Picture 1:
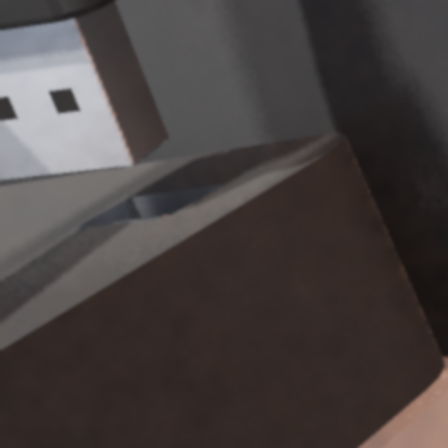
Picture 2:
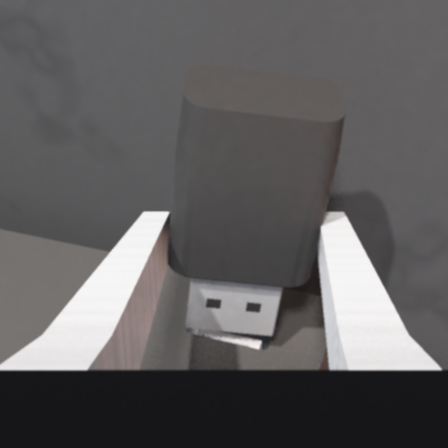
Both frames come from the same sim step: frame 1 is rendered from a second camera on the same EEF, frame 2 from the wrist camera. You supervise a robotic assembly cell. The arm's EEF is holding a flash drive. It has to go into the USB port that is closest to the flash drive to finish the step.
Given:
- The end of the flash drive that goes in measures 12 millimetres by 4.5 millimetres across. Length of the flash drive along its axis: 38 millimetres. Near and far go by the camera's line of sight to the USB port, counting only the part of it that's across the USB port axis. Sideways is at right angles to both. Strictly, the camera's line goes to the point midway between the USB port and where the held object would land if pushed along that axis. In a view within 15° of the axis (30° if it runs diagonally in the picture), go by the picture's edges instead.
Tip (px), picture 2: (230, 320)
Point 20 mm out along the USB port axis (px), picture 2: (225, 221)
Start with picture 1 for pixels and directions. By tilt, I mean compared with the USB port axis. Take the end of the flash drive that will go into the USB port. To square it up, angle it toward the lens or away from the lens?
Toward the lens
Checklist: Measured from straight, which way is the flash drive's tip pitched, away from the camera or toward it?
The tip is pitched 9° away from the camera.
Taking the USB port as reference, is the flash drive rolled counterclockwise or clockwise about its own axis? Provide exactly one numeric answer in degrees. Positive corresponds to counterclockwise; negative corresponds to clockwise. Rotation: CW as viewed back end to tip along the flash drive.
17
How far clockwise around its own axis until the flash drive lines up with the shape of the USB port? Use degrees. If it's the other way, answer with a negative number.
17
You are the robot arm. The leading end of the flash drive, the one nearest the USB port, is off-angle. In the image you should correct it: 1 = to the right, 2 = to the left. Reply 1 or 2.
1
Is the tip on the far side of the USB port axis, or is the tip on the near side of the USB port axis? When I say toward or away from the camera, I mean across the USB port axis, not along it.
Near side
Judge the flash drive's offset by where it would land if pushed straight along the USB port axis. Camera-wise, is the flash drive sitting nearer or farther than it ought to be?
nearer
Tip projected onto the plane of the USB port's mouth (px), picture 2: (231, 348)
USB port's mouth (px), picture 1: (147, 206)
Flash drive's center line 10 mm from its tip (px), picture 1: (31, 36)
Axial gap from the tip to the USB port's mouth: 5.7 mm
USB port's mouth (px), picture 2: (230, 329)
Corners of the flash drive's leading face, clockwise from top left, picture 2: (188, 304), (273, 312), (272, 337), (185, 328)
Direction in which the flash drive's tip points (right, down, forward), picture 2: [-0.14, 0.72, 0.68]
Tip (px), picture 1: (83, 161)
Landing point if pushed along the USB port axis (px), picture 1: (116, 229)
